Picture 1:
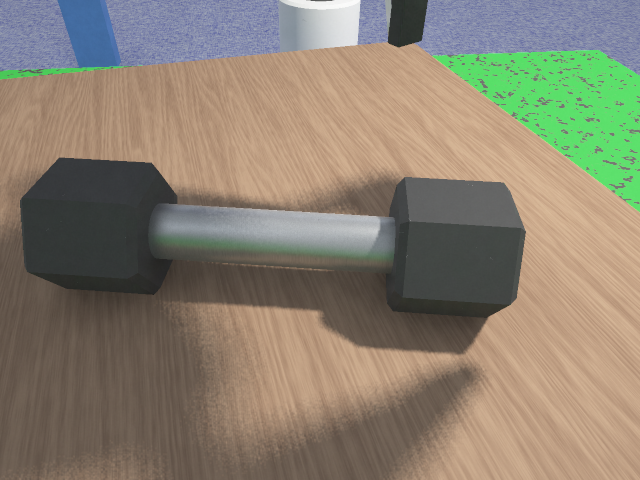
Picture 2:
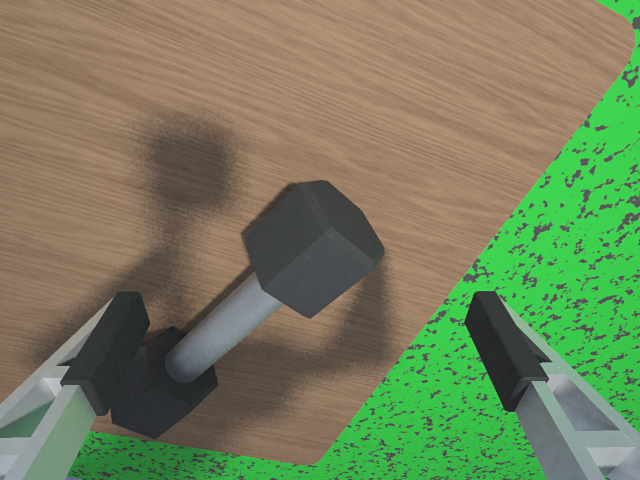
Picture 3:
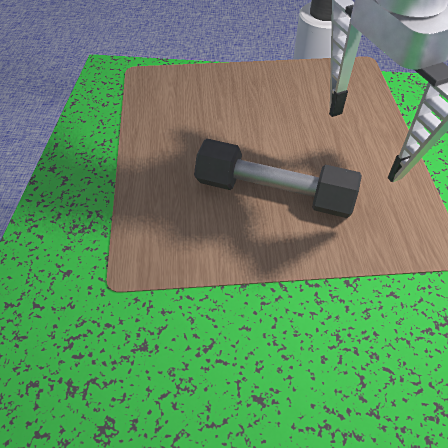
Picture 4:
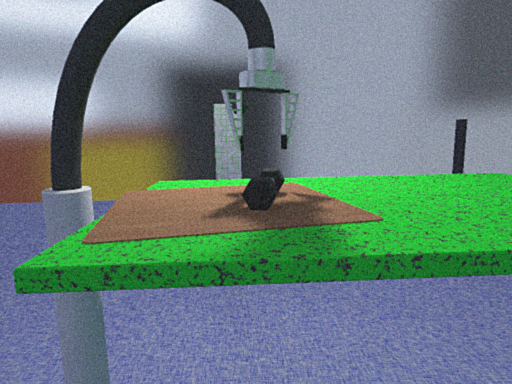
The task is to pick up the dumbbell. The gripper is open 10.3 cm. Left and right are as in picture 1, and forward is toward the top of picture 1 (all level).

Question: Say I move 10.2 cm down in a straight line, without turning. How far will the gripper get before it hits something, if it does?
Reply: About 9.0 cm
